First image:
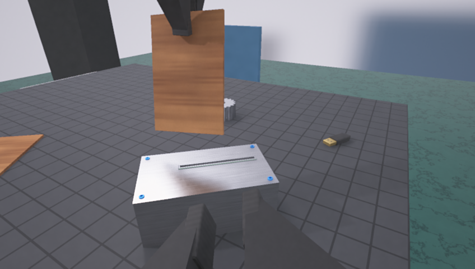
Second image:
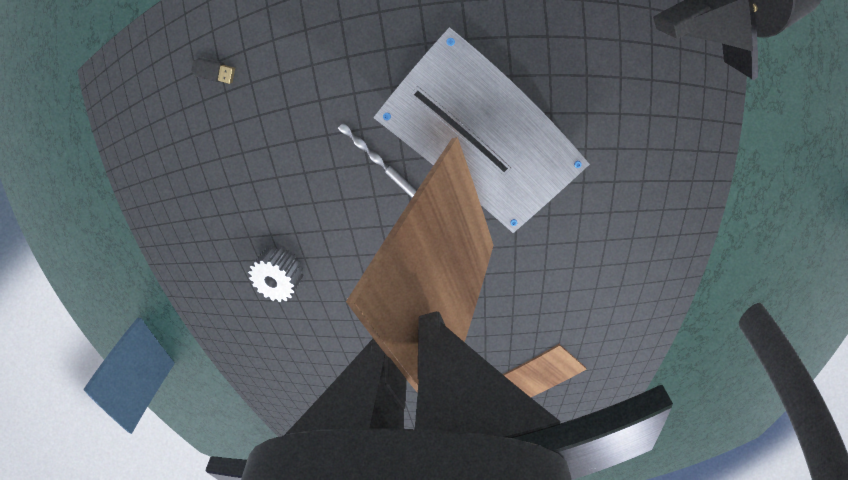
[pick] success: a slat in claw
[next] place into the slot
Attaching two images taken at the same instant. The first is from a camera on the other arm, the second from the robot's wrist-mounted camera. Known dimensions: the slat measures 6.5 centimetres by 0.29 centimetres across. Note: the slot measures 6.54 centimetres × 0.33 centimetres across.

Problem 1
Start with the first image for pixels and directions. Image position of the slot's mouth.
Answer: (218, 161)
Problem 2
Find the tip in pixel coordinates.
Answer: (188, 132)
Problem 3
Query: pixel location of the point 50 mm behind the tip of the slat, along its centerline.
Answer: (187, 73)
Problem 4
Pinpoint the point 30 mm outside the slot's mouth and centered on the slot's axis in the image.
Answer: (216, 130)
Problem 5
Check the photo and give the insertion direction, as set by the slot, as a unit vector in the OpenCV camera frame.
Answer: [0.00, 0.89, 0.45]
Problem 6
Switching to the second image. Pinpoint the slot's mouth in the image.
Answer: (462, 131)
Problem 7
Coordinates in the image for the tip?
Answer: (475, 196)
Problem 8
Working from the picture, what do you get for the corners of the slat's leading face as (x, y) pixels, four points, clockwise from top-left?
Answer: (451, 138), (457, 136), (493, 245), (488, 245)
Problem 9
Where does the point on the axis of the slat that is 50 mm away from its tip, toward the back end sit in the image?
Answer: (447, 265)
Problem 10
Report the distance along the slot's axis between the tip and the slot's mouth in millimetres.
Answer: 23.1 mm
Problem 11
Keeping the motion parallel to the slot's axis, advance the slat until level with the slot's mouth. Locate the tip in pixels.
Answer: (473, 179)
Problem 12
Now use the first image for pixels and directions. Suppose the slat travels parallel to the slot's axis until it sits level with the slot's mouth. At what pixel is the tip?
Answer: (190, 155)
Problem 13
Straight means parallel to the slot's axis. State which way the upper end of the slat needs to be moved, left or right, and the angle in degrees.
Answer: Left, 3 degrees
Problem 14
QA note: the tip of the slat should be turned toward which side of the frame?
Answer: Right
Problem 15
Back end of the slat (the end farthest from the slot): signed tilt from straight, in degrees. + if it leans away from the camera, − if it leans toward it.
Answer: 17°
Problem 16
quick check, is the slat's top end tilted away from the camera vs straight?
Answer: yes
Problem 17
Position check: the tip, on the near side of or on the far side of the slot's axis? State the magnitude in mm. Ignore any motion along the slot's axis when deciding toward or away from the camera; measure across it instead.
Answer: far side, 14.7 mm
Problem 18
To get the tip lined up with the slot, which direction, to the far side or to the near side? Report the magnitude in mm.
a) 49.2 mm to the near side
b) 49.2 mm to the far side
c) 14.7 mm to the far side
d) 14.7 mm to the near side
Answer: d
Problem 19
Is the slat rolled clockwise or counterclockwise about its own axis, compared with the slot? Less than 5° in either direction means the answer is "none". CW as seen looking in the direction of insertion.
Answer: clockwise
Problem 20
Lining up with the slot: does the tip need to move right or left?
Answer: right
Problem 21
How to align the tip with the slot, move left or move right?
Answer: right
